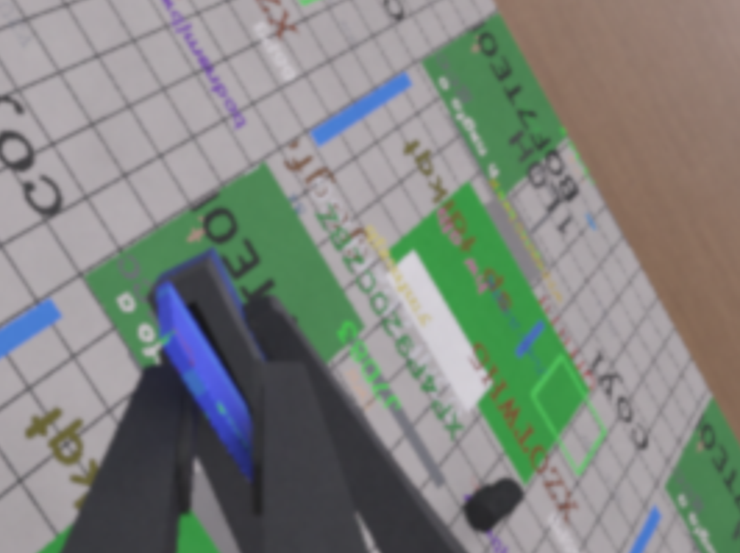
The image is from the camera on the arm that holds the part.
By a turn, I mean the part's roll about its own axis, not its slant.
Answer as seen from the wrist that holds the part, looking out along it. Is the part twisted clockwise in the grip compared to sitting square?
No
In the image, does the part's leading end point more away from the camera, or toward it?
Away
